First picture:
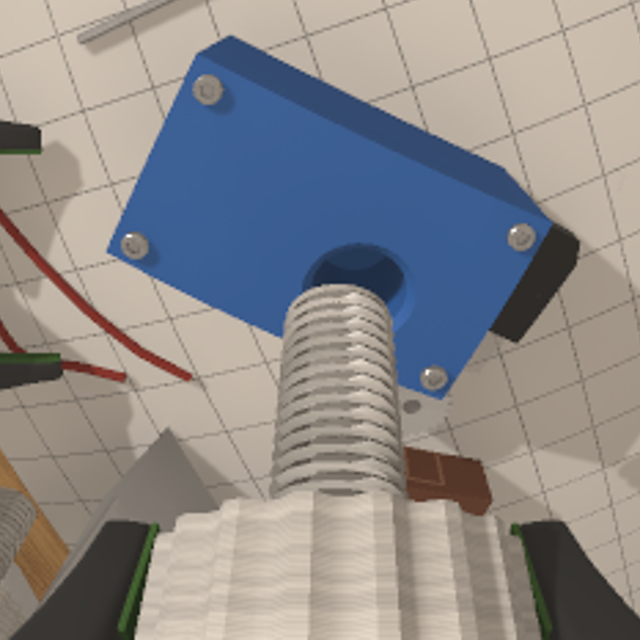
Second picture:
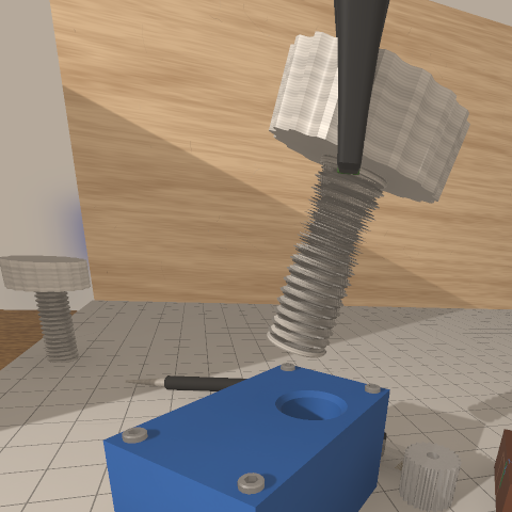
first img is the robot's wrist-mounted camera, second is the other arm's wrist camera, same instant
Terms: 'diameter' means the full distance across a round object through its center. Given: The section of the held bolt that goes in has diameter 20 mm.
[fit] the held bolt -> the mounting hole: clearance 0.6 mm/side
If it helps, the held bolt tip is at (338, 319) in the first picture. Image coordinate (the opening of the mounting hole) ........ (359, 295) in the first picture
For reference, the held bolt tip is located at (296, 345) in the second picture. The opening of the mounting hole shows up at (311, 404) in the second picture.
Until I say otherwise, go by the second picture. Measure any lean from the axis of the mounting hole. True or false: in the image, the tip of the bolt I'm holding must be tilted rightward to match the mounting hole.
True
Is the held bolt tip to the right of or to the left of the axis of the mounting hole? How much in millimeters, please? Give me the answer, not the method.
left, 6.2 mm
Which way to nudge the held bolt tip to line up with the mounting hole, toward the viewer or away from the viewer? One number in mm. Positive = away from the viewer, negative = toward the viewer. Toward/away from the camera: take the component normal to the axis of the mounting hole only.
4.2
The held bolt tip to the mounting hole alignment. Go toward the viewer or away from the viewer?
away
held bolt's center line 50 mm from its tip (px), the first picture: (338, 560)
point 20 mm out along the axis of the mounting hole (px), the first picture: (362, 340)
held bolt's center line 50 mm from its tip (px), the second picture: (352, 178)
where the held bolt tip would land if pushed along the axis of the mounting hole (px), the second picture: (293, 408)
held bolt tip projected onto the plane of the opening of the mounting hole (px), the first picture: (337, 271)
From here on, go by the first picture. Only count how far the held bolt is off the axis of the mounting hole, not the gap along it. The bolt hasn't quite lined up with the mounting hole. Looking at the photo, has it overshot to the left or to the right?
It has overshot to the left.
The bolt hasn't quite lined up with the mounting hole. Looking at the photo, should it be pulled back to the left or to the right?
It should be pulled back to the right.
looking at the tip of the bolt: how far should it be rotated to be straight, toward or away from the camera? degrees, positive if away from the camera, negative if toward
+16°
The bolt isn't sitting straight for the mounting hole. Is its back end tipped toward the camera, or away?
Away
